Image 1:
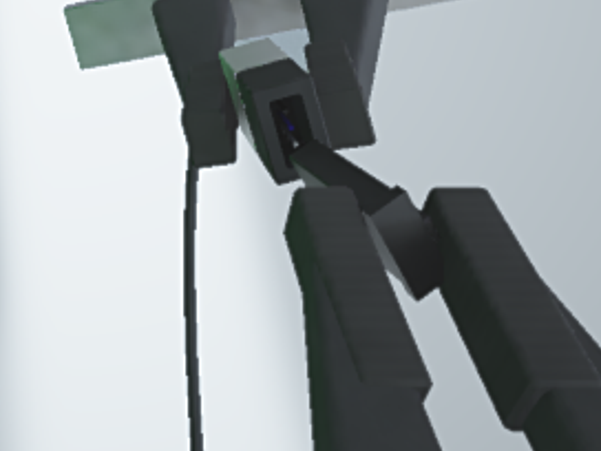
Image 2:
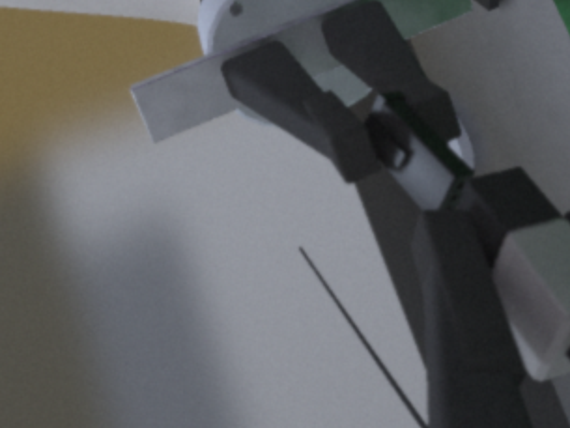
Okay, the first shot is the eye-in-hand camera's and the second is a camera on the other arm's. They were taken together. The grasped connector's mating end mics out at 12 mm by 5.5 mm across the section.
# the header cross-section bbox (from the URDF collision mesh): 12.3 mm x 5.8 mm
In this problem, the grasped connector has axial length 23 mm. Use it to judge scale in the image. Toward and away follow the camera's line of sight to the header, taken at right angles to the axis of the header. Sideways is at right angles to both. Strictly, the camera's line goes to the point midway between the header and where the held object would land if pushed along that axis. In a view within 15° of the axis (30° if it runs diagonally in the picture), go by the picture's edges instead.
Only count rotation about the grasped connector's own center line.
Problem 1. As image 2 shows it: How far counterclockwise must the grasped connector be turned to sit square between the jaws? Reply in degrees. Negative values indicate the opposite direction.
+30
